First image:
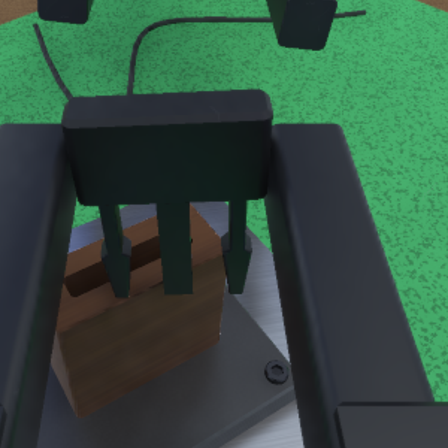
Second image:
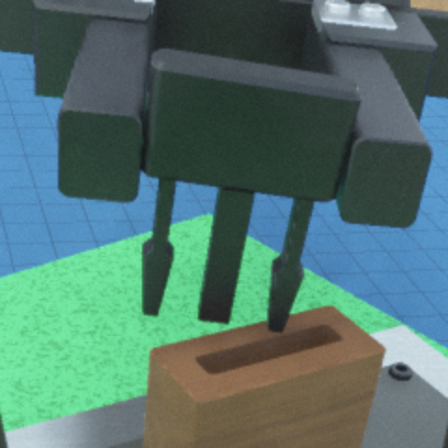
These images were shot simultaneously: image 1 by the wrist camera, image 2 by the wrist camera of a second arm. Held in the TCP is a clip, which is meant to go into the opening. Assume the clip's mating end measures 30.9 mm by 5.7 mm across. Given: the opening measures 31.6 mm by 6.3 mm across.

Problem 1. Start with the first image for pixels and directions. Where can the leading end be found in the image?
(178, 285)
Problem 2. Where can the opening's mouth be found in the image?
(129, 259)
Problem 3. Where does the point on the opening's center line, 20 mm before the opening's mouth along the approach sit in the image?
(125, 199)
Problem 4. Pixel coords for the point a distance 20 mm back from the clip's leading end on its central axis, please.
(174, 222)
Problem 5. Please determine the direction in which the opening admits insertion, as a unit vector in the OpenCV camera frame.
[0.00, 0.73, 0.69]
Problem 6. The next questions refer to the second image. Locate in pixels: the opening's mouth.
(271, 348)
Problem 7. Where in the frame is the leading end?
(213, 316)
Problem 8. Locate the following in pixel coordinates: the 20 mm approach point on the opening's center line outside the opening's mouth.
(287, 254)
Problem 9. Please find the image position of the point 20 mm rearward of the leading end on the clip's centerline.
(230, 224)
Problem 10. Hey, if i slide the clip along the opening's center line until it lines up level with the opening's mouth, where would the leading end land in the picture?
(212, 321)
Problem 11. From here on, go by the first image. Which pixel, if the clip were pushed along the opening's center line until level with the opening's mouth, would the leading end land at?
(178, 288)
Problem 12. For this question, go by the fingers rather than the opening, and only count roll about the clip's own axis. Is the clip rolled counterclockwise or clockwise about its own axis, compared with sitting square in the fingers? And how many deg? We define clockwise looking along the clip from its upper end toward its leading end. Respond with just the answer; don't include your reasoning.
0 deg
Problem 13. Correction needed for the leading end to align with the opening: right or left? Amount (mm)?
10.8 mm left
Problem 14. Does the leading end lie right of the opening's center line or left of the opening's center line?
right
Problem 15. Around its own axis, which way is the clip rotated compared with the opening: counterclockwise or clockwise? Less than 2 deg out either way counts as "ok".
clockwise
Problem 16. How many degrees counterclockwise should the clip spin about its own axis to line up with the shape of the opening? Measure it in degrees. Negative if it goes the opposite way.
31
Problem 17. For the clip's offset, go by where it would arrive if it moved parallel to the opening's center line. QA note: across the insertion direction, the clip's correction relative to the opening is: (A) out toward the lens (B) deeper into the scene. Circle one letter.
B
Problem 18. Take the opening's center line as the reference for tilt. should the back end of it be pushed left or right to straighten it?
right
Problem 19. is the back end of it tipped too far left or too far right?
left
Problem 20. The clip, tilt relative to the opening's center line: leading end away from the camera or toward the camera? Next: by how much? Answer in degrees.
2 deg toward
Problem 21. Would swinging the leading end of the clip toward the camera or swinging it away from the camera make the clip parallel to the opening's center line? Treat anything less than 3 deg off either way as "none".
none
